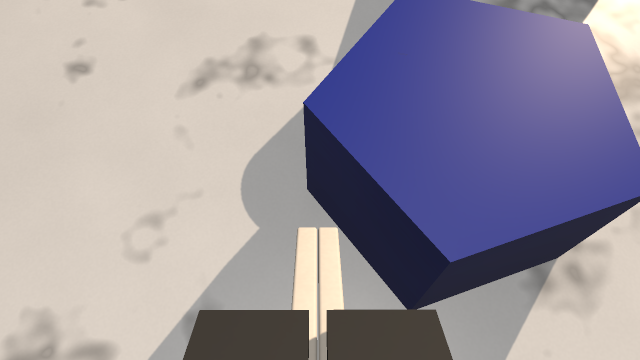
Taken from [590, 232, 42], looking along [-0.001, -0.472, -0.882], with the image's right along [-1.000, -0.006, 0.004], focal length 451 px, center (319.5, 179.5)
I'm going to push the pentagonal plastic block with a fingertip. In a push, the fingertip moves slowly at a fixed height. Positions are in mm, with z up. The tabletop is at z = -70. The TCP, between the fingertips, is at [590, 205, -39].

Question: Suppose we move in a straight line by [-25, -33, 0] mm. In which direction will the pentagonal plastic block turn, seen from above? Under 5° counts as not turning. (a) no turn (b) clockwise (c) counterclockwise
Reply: b

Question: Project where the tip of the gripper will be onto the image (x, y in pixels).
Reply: [431, 114]

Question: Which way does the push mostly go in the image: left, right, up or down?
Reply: up
